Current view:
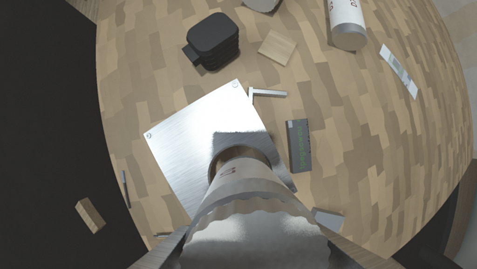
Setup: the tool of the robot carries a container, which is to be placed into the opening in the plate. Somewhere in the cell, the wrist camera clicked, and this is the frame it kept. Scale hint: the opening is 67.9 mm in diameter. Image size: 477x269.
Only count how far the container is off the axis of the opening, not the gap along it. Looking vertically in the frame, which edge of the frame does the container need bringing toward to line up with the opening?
The top edge
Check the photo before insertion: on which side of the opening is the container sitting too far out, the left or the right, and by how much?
The right, 3.7 mm
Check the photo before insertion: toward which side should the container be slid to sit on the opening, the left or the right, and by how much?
The left, 3.7 mm
